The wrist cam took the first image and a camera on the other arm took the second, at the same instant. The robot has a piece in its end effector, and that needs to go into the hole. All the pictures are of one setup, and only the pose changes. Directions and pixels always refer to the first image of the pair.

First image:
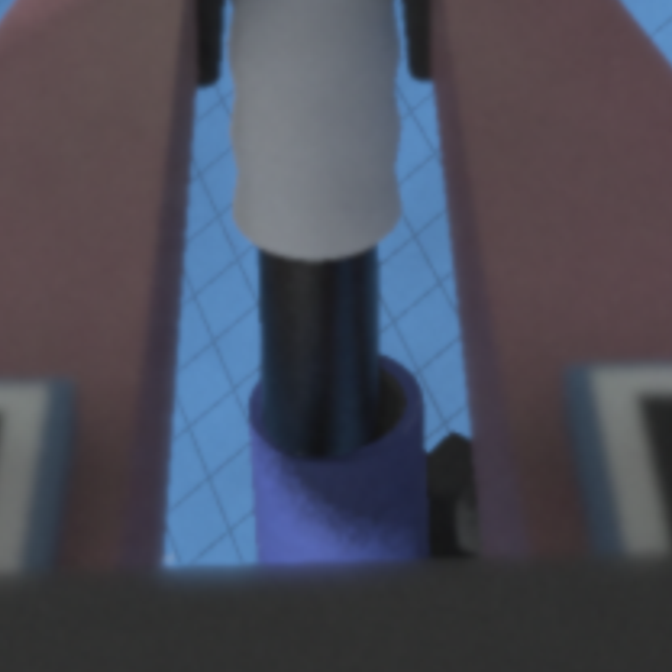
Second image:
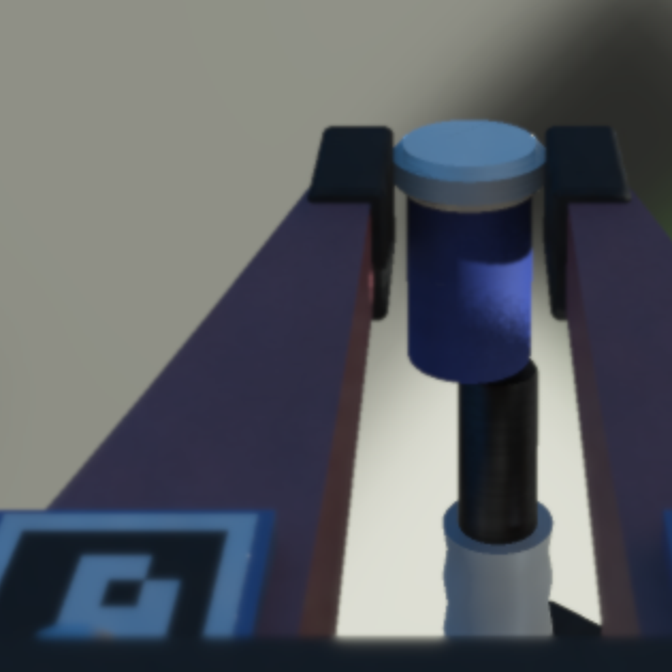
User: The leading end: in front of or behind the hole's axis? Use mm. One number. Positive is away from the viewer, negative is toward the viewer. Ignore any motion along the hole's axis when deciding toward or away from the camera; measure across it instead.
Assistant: -3.1

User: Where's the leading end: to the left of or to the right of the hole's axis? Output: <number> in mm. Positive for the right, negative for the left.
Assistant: -1.2

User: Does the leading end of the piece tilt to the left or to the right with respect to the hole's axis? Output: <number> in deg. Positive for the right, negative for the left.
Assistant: -1

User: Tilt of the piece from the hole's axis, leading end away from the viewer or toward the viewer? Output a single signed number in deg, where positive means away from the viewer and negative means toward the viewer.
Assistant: 2

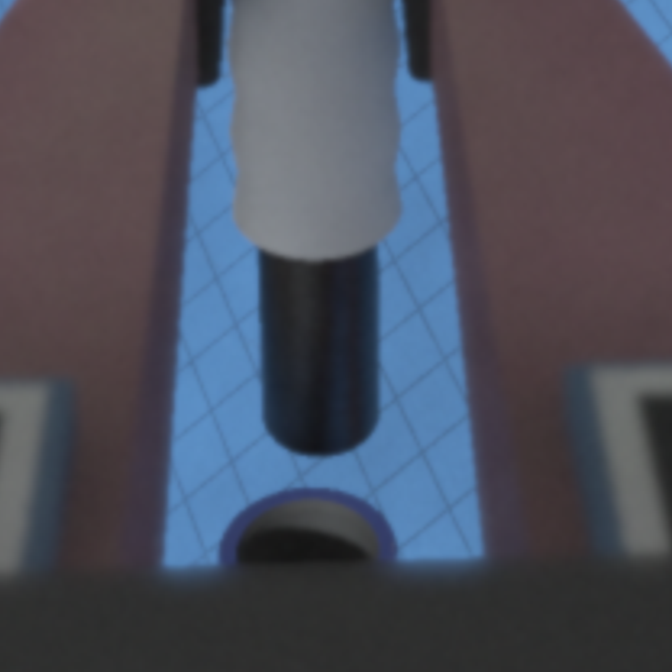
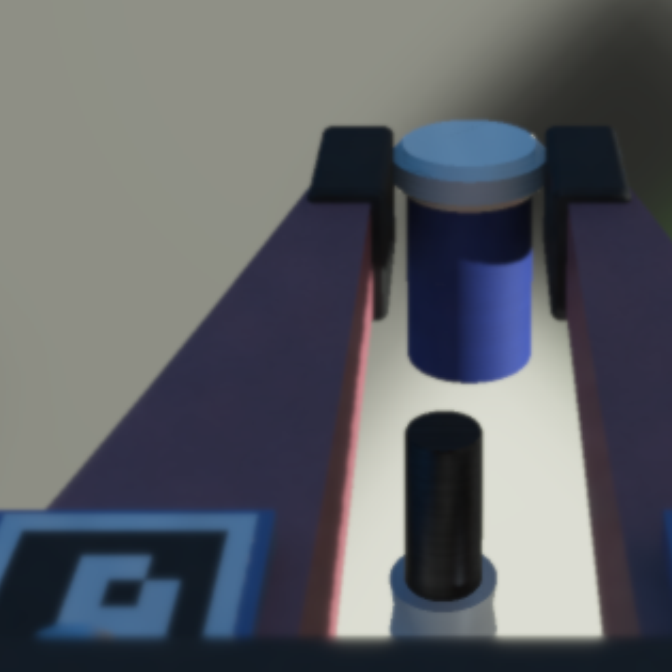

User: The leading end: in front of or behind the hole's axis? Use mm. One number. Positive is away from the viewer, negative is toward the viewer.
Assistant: 2.6

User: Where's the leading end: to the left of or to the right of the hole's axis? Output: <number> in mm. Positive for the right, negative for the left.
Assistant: 1.4

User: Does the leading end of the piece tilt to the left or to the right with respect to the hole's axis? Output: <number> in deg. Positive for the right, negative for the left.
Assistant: -1

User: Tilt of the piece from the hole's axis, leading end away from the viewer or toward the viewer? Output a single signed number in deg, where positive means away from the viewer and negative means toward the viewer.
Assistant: 0

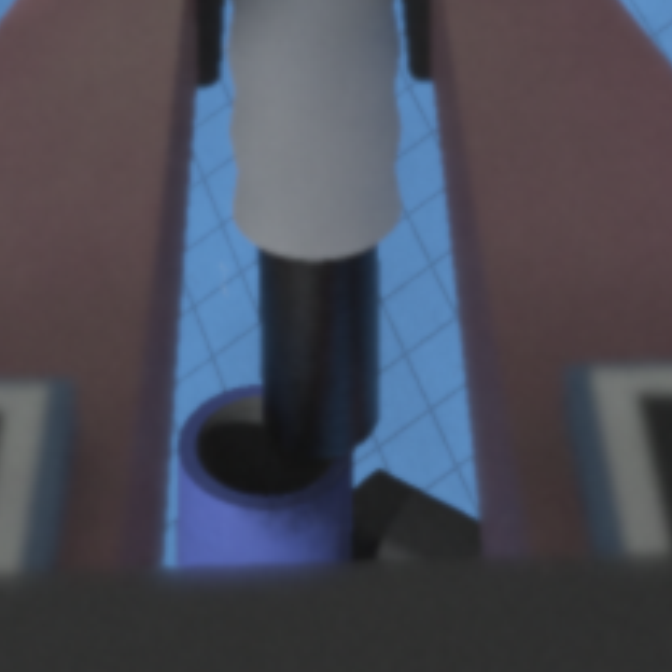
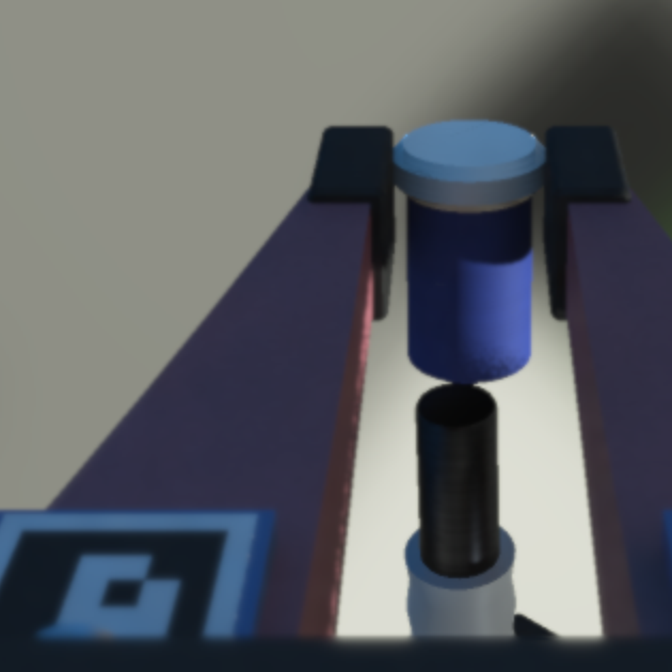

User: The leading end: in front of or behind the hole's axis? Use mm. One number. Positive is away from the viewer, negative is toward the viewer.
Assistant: -1.5

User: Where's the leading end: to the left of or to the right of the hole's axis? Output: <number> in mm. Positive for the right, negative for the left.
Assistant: 4.0

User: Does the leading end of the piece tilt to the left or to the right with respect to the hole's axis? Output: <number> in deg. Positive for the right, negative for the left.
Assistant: 3

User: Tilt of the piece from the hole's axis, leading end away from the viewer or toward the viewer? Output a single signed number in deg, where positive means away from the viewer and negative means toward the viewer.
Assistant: -1

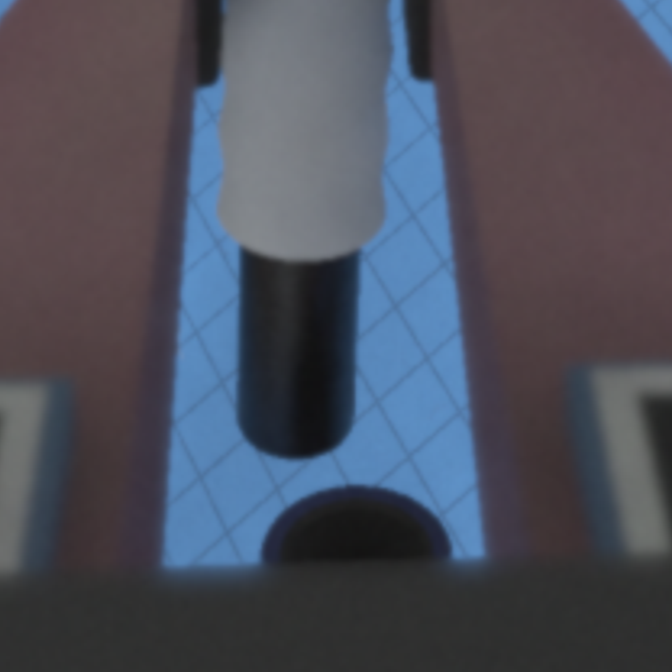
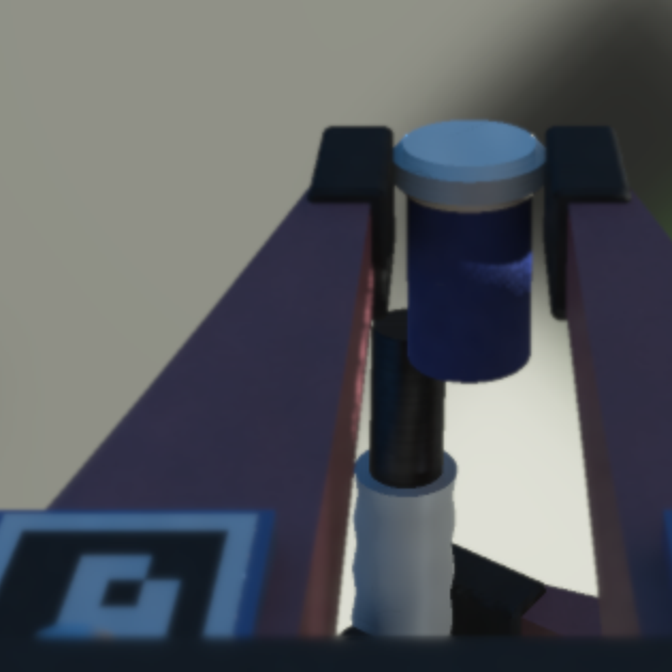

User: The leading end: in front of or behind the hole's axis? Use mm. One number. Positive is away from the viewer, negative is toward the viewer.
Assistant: 11.4

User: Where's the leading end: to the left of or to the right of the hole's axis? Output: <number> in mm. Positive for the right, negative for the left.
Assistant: -4.2

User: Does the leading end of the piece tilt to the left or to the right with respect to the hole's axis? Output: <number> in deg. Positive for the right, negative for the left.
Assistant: -3

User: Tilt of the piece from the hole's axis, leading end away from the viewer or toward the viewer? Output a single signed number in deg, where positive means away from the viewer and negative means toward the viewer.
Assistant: 0

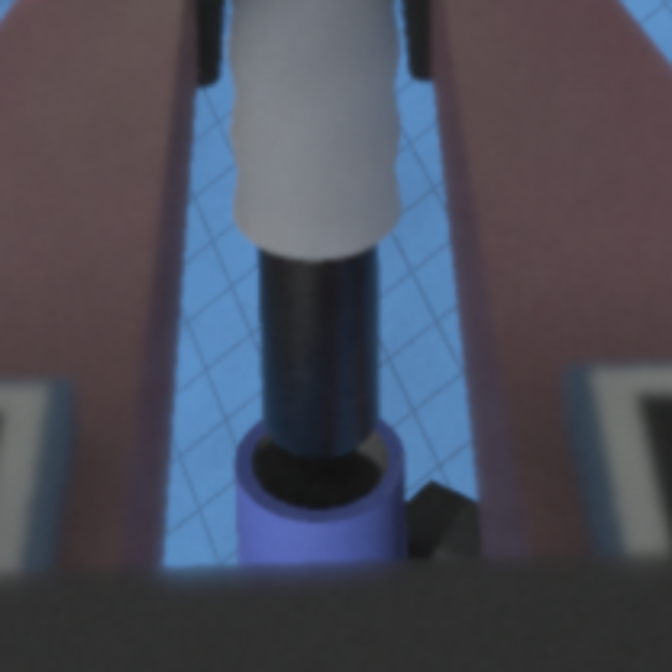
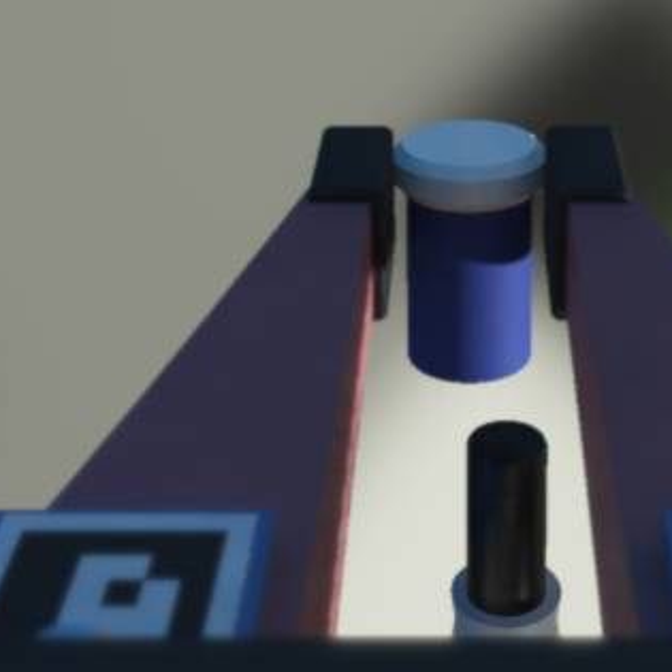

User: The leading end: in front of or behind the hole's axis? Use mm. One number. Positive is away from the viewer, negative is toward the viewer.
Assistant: -5.4

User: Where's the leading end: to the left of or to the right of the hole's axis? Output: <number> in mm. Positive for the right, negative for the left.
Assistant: 0.1

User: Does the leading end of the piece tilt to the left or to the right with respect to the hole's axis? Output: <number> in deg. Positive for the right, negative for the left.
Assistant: 0

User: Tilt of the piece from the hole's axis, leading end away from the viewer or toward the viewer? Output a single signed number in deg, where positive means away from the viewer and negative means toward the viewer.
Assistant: 0
